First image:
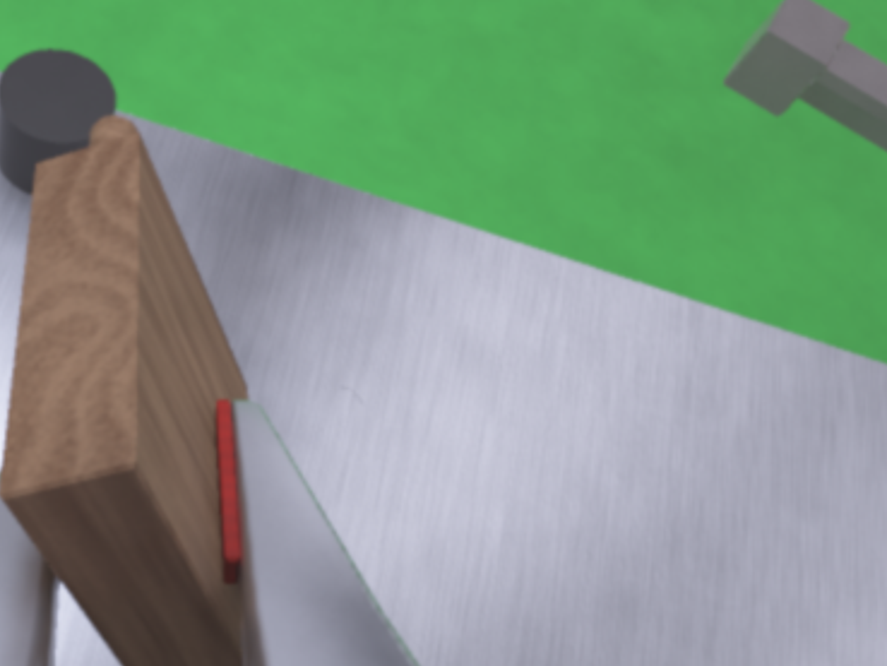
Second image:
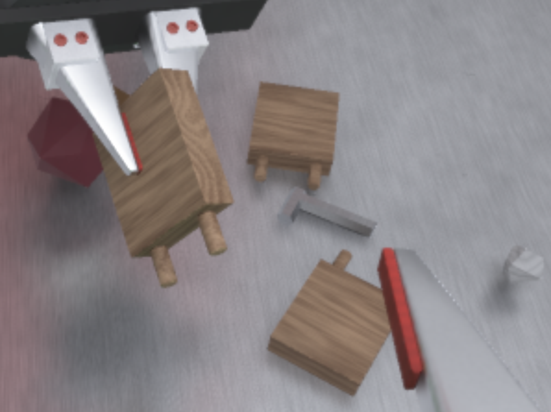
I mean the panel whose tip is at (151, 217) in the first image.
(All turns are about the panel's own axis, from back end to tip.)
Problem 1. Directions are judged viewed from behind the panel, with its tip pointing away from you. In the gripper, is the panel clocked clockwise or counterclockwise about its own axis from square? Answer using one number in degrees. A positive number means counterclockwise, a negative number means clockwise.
19.9
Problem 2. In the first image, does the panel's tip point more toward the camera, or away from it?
Away
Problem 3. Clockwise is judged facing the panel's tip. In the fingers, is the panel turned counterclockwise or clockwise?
Clockwise
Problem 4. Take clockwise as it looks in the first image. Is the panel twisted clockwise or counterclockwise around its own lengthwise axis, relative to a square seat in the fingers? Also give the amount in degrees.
19.9° counterclockwise
